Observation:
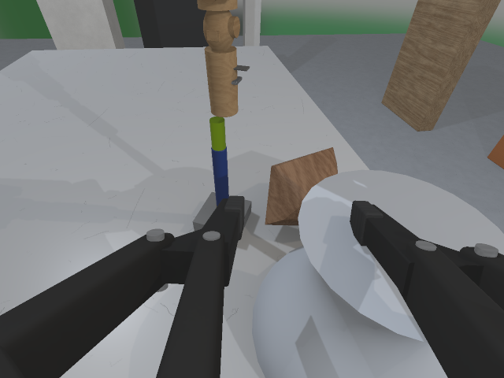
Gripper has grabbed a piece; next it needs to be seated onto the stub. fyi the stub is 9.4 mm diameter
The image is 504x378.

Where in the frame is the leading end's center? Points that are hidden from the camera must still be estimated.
(224,111)
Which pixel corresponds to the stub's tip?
(217,119)
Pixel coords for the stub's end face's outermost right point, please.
(224,119)
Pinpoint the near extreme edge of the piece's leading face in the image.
(225,117)
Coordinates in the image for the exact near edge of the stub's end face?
(217,123)
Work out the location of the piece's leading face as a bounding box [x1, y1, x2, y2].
[211, 105, 238, 117]
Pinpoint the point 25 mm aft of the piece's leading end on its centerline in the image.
(221,67)
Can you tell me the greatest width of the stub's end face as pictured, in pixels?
15
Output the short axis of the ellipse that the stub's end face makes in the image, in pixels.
7
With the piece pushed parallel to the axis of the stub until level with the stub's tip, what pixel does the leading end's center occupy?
(225,120)
